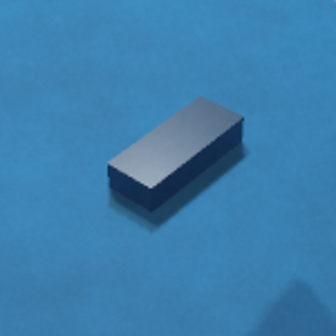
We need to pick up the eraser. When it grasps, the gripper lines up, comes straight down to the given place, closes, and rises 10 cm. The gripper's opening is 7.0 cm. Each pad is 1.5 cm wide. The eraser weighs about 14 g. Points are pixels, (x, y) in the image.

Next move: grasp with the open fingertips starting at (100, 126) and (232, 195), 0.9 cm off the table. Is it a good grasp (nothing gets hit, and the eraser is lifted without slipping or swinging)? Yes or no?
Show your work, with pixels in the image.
Way in: clear.
The fingers overlap it by 0.4 cm from their tips.
Width at the pads: 2.3 cm
Once gripped, the pads press on it head-on.
Weight: about 14 g
Center of mass: (177, 151), 0.9 cm horizontally from the middle of where it's gripped
The pads can hold that.
Answer: Yes
